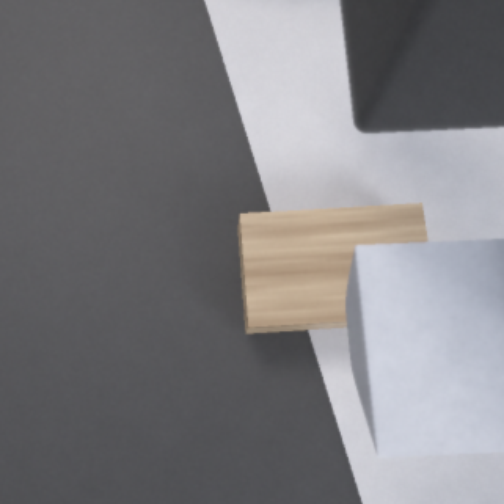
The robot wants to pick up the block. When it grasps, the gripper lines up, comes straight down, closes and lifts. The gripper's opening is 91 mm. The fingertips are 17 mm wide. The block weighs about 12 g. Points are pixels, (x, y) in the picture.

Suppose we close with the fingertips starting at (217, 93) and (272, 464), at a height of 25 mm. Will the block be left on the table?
Yes.
